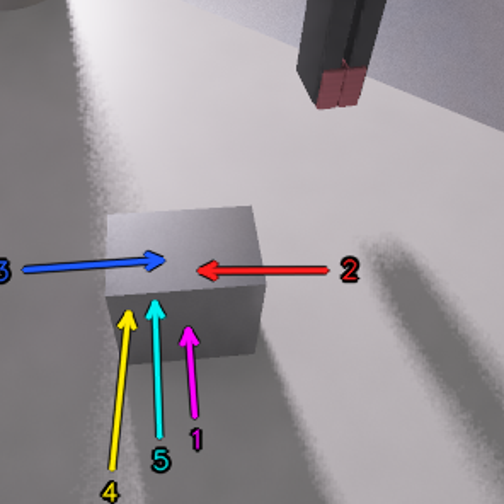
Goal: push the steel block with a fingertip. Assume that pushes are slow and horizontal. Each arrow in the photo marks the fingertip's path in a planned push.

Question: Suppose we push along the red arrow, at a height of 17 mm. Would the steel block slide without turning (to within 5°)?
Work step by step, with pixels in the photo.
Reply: The push goes from (325, 270) to (201, 270).
In the photo, it goes mostly left.
The center of mass is at (185, 287). Projected to the push's height, it's at (185, 293).
The push's line passes above the center of mass.
Pushing left, above the center of mass, turns it counterclockwise.
Answer: No.
